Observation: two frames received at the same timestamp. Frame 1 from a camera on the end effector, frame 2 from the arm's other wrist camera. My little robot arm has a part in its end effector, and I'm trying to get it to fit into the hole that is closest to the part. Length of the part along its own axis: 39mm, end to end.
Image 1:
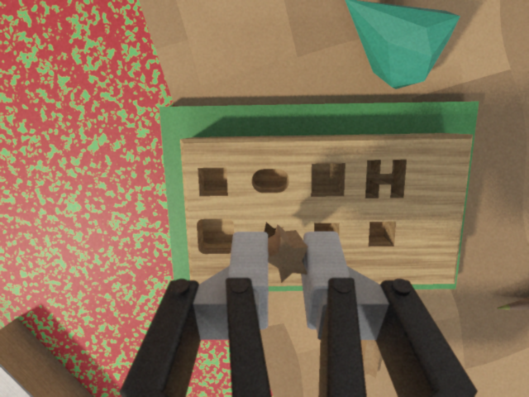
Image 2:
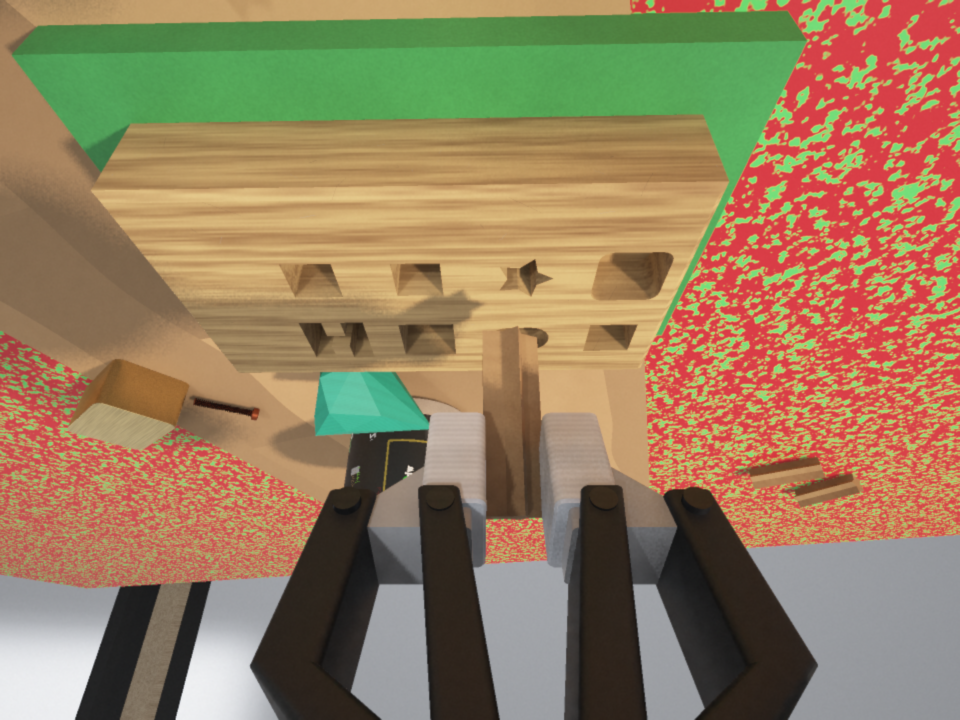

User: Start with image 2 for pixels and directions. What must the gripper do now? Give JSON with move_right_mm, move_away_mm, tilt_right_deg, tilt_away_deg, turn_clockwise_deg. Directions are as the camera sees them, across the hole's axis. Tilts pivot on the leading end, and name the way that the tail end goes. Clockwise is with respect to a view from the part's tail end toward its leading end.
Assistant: {"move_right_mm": 4.6, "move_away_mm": -3.0, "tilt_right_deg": 1, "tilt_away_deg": -11, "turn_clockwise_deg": -1}
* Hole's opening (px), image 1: (271, 235)
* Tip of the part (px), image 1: (282, 239)
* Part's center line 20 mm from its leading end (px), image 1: (285, 248)
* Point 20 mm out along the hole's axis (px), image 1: (272, 252)
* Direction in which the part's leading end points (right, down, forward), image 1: [0.01, -0.03, 1.00]
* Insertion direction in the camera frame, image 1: [0.00, -0.22, 0.98]
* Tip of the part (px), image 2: (506, 337)
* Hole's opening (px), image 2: (523, 278)
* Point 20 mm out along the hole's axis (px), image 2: (528, 349)
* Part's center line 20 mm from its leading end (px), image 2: (509, 423)
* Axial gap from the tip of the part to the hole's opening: 14.6 mm
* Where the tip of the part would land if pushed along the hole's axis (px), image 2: (505, 288)
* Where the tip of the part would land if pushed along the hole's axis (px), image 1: (280, 228)
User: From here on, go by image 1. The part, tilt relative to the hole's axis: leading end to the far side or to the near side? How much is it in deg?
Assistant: 11.2° to the far side
